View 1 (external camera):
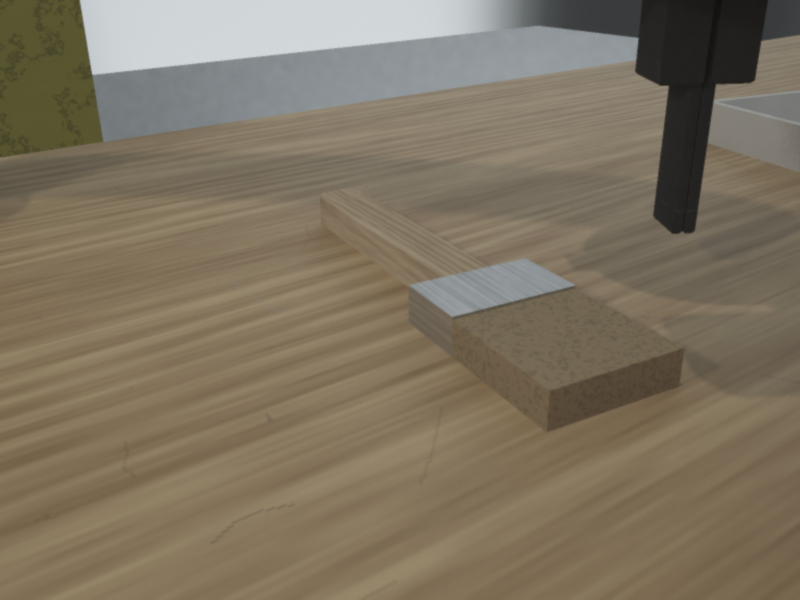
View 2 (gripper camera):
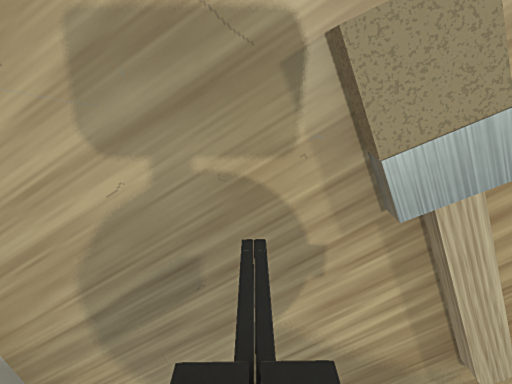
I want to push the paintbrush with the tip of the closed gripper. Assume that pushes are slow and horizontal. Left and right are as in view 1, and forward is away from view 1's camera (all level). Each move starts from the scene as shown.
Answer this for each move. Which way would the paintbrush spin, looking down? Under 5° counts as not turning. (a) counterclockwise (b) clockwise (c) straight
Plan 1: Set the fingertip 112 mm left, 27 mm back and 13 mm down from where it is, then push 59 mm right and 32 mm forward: b
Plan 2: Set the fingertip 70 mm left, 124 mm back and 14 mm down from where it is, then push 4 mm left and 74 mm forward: a
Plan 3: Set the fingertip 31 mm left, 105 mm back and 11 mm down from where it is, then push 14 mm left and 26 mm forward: c
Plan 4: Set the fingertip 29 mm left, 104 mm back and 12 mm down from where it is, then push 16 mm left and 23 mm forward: c
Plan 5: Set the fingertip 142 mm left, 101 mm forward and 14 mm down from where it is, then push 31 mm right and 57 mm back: c
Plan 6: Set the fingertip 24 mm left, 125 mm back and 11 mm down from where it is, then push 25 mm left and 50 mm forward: c
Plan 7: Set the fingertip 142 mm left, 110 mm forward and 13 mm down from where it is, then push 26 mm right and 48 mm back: c
